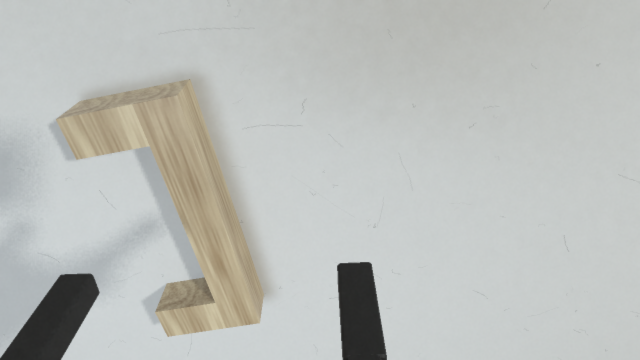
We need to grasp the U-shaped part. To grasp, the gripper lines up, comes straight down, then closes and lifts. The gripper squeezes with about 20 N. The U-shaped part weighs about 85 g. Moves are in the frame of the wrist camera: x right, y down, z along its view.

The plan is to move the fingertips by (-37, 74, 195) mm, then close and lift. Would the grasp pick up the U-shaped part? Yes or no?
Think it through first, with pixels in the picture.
Open fingertips: (180, 326) and (273, 322)
Their height above the table: 9 mm
Way in: clear.
Between the pads: nothing. They close 7 mm to the side of it.
Answer: No

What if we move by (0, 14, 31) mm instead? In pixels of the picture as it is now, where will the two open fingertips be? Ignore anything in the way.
(142, 303) and (333, 295)

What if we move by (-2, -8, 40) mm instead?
(145, 234) and (326, 226)

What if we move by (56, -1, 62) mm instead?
(308, 247) and (469, 240)

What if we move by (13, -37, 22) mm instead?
(172, 150) and (377, 141)
